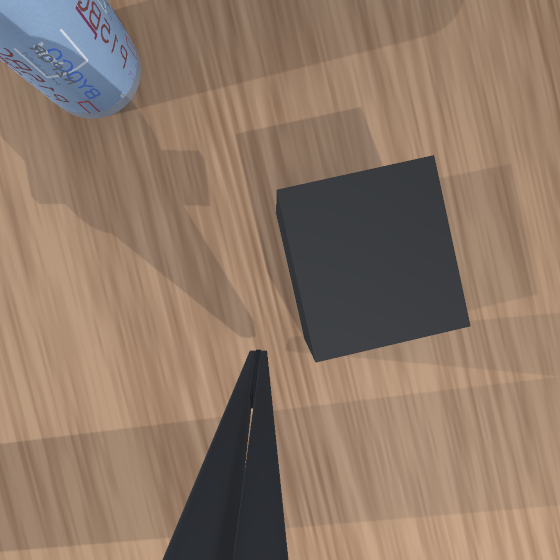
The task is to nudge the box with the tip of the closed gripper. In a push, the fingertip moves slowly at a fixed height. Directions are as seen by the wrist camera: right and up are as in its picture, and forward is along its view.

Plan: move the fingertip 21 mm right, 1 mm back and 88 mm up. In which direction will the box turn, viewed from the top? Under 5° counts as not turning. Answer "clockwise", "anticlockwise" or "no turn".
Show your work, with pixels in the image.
The push goes from (258, 355) to (291, 217).
In the image, it goes mostly up.
The center of mass is at (359, 261). Projected to the push's height, it's at (354, 262).
The push's line passes left of the center of mass.
Pushing up, left of the center of mass, turns it clockwise.
Answer: clockwise

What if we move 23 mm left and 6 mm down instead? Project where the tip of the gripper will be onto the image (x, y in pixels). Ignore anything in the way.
(221, 365)
